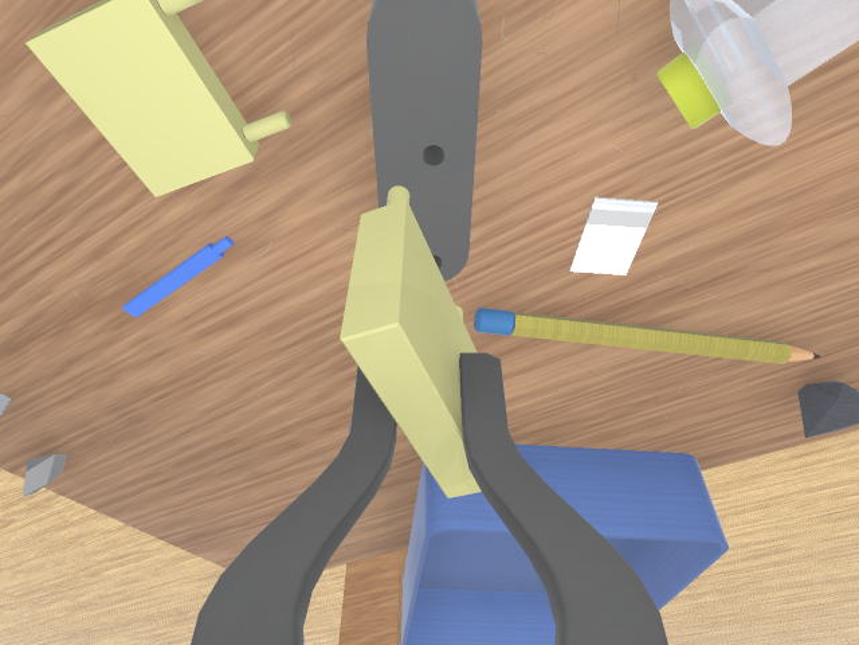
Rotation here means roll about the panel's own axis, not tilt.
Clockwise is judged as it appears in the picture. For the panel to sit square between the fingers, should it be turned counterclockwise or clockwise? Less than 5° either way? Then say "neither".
Clockwise
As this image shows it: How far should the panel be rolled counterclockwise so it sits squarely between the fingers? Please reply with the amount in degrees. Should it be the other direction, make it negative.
-21
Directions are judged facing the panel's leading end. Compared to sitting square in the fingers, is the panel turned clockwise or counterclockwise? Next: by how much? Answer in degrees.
Clockwise, 21°
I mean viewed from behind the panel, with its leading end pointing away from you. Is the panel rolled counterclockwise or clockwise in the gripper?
Counterclockwise
